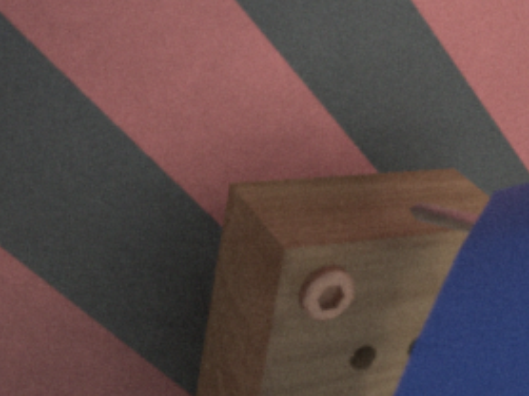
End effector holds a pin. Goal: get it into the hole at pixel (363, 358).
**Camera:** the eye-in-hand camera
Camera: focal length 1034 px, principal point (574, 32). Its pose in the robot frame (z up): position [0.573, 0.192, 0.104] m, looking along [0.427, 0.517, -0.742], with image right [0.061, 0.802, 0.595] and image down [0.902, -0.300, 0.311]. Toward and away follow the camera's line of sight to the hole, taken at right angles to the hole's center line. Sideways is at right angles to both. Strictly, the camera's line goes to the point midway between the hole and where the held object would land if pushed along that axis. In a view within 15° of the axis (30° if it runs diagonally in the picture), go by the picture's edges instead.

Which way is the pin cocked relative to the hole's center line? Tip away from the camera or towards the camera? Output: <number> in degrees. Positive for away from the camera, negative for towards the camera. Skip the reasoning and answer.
19.9

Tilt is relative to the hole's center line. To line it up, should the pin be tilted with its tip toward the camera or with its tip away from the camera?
Tilt it 19.9° with its tip toward the camera.

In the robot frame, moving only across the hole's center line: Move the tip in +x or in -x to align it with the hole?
+x

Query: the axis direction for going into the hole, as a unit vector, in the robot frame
[0.00, 0.00, -1.00]

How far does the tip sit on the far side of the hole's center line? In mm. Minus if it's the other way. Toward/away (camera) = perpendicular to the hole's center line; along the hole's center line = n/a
-13.8

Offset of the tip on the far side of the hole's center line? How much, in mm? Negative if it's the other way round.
-13.8

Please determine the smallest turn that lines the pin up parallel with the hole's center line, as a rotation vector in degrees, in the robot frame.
[0, 22, 0]

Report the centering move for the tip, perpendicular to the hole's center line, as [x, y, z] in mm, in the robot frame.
[19.5, -9.0, 0.0]

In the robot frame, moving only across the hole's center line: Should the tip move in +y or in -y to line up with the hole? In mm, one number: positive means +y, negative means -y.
-9.0

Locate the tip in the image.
(410, 209)

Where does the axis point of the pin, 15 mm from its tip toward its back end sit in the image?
(463, 221)

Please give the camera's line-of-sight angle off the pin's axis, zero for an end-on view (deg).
24.0 deg

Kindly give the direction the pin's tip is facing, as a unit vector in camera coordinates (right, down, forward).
[-0.53, 0.05, 0.84]

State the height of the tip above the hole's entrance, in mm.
1.2 mm

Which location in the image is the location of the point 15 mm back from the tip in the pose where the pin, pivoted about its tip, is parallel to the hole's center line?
(473, 267)

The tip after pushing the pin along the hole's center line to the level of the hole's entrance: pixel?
(405, 204)

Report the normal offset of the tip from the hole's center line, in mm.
21.4 mm
